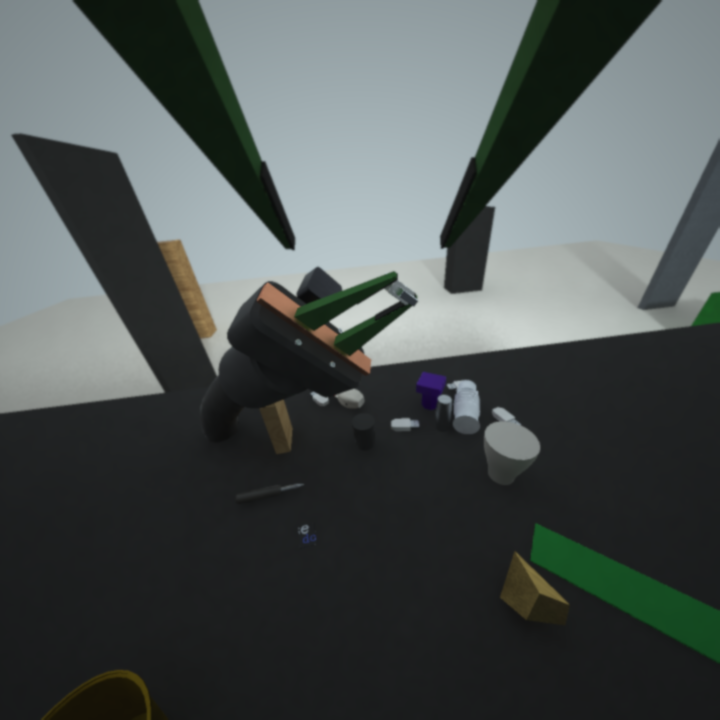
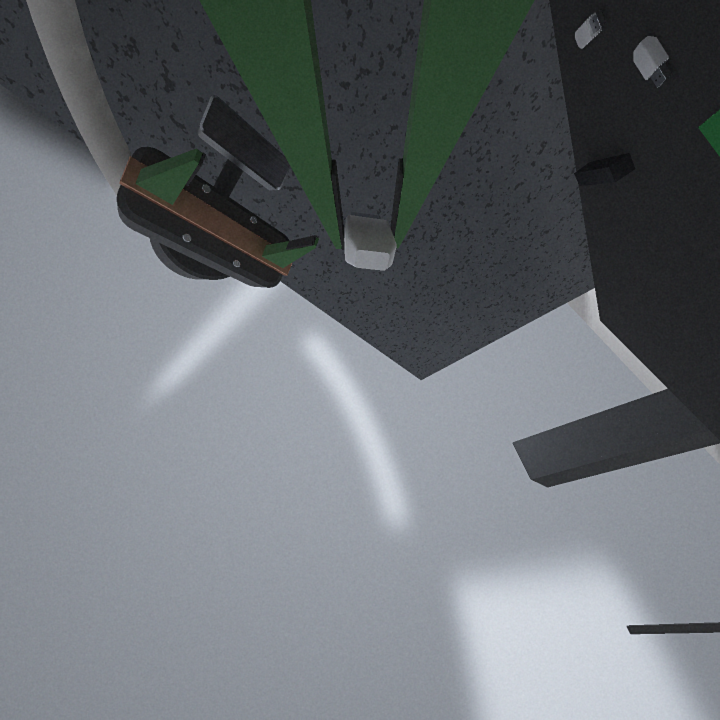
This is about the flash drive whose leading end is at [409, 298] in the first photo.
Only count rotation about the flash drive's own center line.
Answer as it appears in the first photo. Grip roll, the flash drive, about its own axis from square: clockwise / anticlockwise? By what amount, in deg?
9° anticlockwise
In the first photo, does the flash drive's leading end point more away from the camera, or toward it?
toward
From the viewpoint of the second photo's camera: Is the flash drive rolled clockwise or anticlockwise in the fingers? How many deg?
9° clockwise
